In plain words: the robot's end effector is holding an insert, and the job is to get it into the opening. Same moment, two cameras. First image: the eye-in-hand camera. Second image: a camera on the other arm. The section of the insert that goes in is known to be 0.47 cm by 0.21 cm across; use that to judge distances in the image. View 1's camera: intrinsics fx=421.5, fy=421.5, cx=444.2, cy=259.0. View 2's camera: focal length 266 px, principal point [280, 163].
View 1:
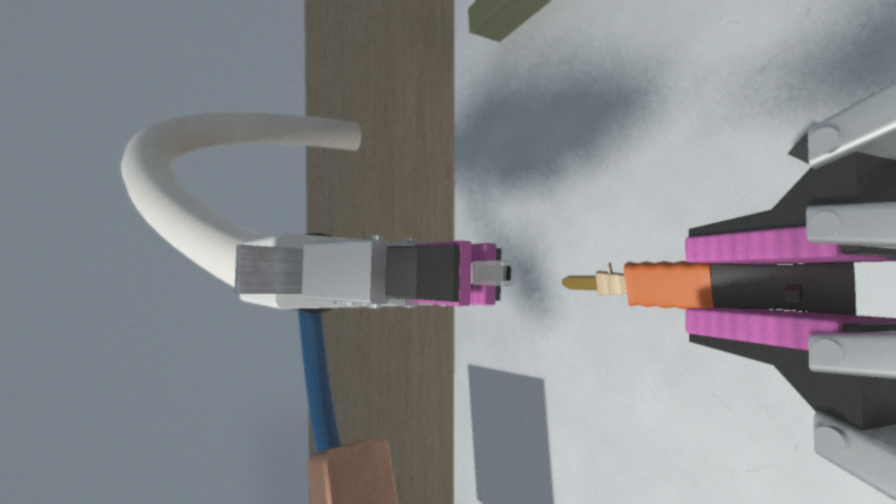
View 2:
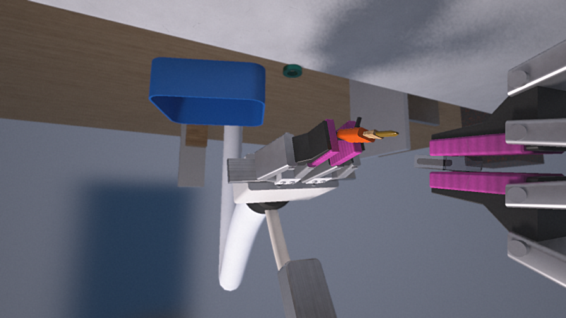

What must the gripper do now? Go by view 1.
Turn the insert 17 deg clockwise, as seen from its tail end. Move the insert 3 mm up in the image and 13 mm towards the camera. Then guide it straight in.
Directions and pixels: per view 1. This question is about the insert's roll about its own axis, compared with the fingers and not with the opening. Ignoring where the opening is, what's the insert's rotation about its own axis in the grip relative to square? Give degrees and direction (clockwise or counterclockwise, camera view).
17° counterclockwise
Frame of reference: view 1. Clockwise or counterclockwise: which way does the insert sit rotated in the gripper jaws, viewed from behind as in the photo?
Counterclockwise
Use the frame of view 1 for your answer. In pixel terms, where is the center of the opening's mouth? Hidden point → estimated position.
[508, 273]
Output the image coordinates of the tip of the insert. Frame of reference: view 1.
[562, 282]
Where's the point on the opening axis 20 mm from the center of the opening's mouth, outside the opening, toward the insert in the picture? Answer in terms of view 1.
[562, 273]
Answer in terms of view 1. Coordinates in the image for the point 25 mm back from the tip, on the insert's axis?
[640, 284]
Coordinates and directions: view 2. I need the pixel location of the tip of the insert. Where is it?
[397, 133]
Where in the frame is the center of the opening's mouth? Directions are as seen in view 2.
[421, 161]
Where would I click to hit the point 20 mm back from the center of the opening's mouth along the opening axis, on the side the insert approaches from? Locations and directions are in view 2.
[388, 159]
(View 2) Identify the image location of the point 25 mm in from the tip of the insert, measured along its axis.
[363, 135]
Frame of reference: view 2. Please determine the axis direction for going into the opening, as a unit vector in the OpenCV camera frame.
[0.37, 0.06, -0.93]
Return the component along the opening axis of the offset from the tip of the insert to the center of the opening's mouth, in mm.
12
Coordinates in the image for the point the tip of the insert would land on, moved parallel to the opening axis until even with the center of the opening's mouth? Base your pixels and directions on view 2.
[418, 131]
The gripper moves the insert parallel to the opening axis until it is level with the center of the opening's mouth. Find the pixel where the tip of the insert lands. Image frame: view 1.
[532, 281]
